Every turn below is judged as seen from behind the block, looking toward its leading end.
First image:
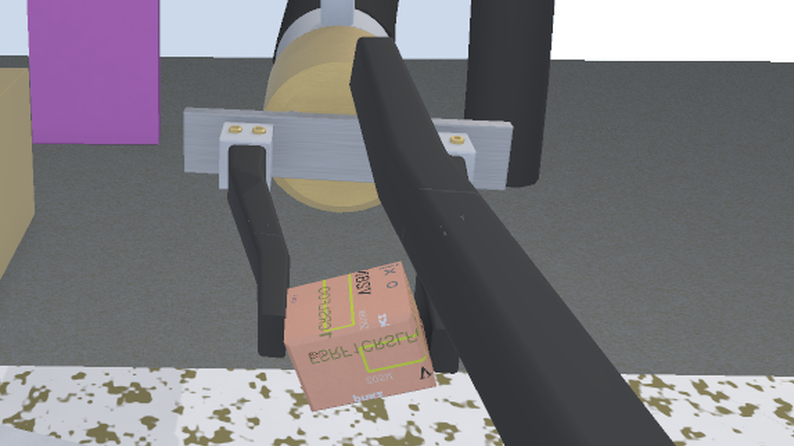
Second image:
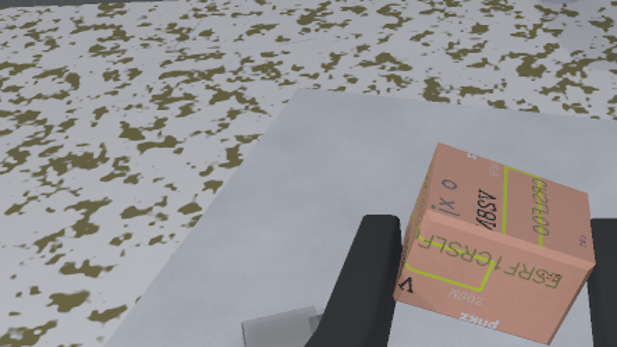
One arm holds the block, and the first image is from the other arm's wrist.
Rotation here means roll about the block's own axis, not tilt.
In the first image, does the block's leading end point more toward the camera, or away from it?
toward
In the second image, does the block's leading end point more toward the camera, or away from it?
away
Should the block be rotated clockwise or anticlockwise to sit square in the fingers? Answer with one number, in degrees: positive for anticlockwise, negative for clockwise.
21
